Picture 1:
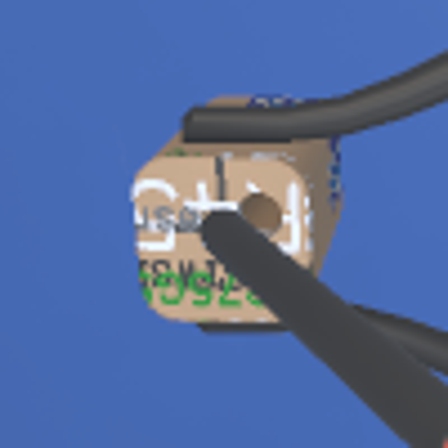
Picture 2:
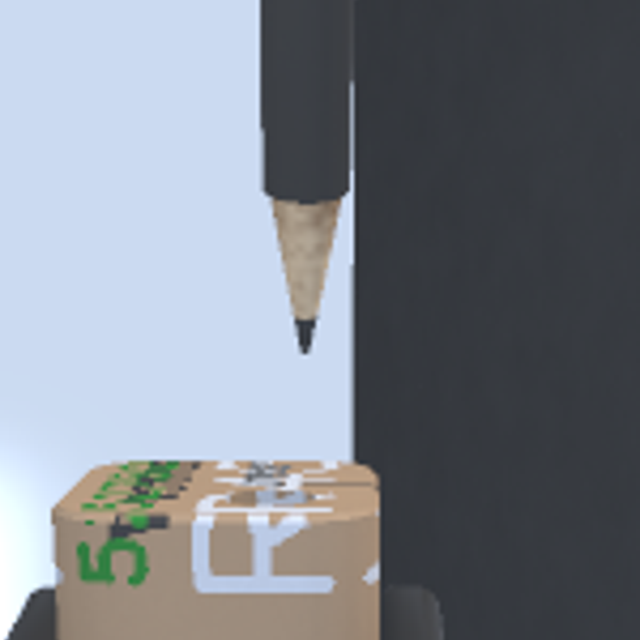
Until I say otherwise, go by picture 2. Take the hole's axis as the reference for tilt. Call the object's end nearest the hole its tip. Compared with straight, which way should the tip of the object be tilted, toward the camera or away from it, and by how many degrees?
Toward the camera, 21.1°

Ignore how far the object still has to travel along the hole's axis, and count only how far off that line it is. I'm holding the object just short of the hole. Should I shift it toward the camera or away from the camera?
I should shift it toward the camera.

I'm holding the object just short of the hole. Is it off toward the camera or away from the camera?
It's off away from the camera.

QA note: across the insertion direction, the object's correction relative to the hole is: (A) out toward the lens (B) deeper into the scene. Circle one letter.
A

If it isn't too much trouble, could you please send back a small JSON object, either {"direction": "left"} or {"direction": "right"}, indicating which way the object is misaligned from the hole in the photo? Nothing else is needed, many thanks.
{"direction": "right"}
